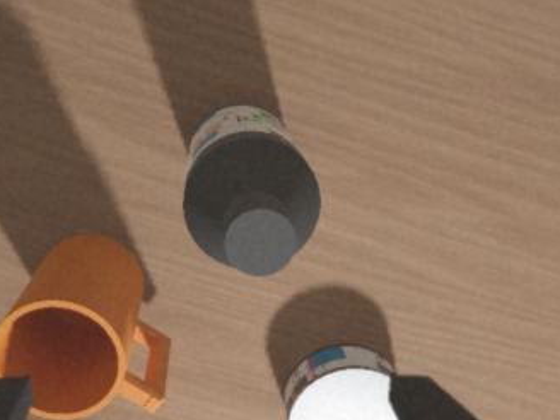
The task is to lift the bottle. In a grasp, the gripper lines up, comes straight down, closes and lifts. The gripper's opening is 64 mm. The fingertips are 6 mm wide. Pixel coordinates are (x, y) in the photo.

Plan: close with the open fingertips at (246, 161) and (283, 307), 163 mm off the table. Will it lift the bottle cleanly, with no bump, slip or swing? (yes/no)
yes
